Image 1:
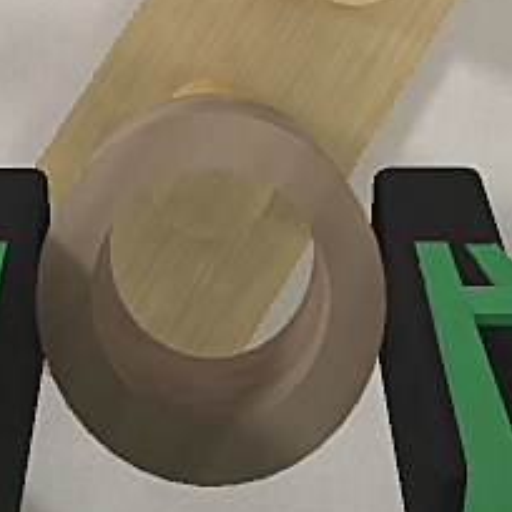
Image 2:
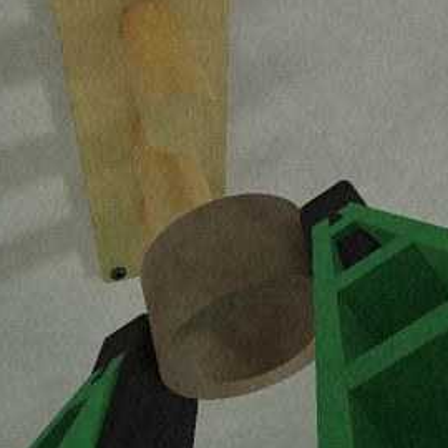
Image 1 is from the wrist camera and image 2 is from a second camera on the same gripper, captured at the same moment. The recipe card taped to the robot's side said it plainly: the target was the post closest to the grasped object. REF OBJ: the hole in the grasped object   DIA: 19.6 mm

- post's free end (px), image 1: (211, 170)
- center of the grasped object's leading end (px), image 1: (211, 247)
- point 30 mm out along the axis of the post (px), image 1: (212, 221)
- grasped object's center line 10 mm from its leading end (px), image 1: (210, 275)
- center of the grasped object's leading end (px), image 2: (227, 255)
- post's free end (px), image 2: (183, 124)
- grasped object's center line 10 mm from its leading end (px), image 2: (246, 308)
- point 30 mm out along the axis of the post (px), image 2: (223, 236)
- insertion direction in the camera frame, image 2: [-0.31, -0.56, 0.77]
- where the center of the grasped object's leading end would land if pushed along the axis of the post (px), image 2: (180, 120)
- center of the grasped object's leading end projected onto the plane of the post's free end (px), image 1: (210, 181)

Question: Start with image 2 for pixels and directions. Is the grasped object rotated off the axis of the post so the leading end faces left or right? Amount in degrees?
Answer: 0 degrees

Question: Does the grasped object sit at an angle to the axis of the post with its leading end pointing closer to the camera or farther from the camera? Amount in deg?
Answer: 0 degrees

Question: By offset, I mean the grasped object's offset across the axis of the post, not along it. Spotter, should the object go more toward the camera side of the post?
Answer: No

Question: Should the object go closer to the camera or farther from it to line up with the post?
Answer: Farther

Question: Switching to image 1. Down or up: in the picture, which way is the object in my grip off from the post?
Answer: down

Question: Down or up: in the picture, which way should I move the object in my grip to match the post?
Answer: up
